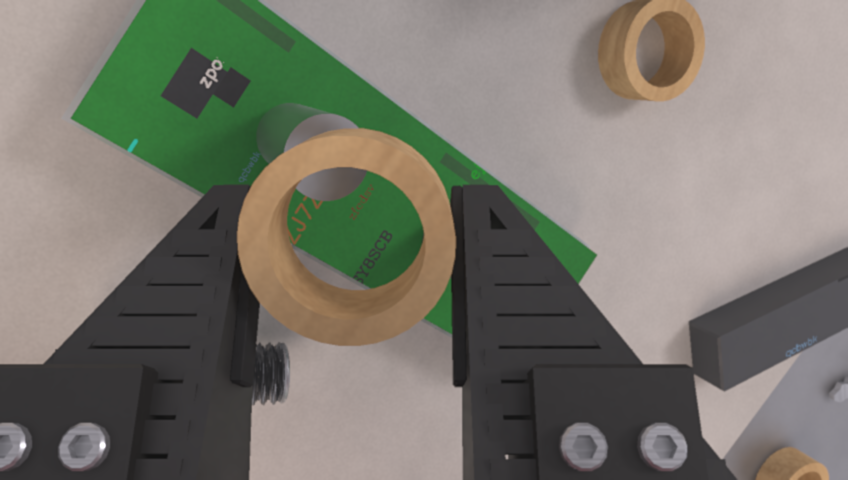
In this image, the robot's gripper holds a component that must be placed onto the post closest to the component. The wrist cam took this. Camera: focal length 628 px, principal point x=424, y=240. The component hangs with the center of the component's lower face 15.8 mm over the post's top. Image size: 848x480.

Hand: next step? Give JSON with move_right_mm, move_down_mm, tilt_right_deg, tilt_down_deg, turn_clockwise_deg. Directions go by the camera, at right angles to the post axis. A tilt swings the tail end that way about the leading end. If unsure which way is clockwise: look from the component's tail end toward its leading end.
{"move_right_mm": 0.2, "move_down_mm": -6.9, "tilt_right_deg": 22, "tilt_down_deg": 1, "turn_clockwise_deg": 0}
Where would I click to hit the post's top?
x=327, y=158
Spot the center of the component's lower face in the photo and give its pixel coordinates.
x=356, y=224
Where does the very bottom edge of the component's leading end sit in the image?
x=358, y=314
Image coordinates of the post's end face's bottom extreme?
x=329, y=200
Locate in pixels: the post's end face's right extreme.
x=369, y=155
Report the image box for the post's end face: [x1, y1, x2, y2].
[283, 113, 369, 200]
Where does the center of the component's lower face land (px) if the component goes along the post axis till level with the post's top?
x=328, y=201
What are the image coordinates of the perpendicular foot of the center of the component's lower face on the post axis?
x=355, y=173
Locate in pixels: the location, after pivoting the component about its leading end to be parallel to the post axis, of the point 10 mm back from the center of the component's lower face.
x=379, y=243
